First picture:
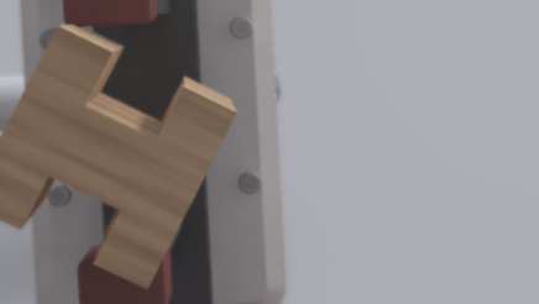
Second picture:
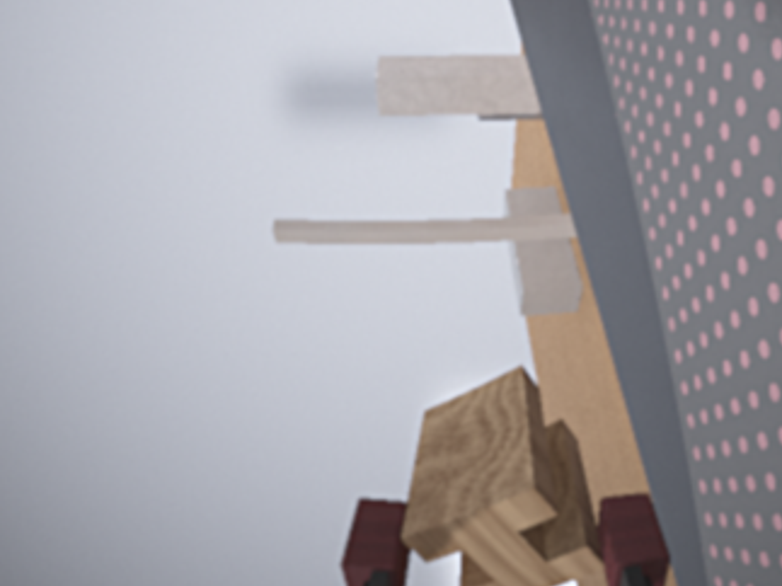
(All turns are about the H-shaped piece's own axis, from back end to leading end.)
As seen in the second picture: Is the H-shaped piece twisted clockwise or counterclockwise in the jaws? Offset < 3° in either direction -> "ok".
Counterclockwise

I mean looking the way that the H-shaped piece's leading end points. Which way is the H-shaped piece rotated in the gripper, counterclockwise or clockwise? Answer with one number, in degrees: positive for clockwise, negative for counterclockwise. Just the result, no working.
-29.8

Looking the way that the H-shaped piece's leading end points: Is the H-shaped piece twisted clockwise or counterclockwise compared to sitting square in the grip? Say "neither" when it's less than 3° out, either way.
Counterclockwise

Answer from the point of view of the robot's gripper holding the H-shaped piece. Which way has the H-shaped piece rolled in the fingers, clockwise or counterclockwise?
Counterclockwise

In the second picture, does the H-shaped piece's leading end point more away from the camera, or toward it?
Away
